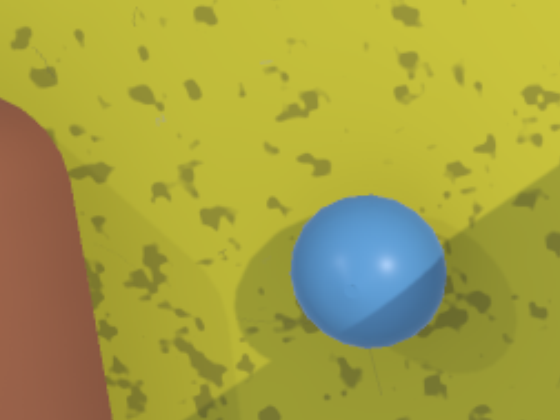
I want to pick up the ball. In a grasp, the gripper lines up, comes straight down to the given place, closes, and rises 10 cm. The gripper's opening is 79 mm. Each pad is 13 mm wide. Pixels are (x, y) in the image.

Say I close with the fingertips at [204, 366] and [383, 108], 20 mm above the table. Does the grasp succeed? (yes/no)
no
